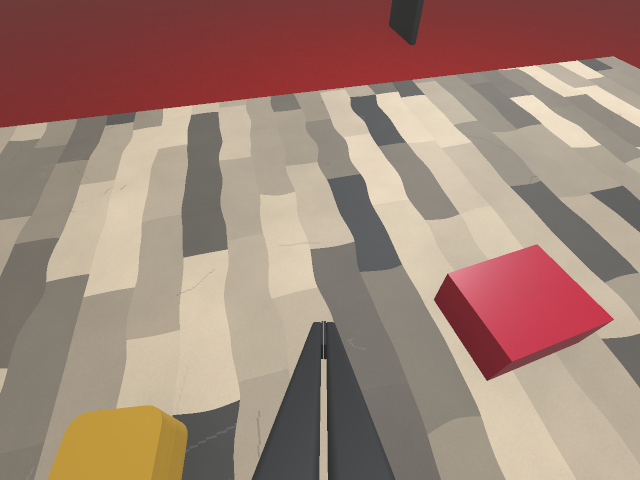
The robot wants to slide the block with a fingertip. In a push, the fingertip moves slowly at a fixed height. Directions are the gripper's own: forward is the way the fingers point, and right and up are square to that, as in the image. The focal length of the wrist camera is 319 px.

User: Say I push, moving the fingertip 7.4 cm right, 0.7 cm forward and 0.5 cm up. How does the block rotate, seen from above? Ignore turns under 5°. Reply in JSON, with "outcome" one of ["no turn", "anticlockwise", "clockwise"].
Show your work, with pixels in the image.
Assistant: The push goes from (323, 327) to (507, 308).
In the image, it goes mostly right.
The center of mass is at (513, 308).
The push's line passes through the center of mass.
Pushing right, through the center of mass, slides it with almost no turn.
Answer: {"outcome": "no turn"}
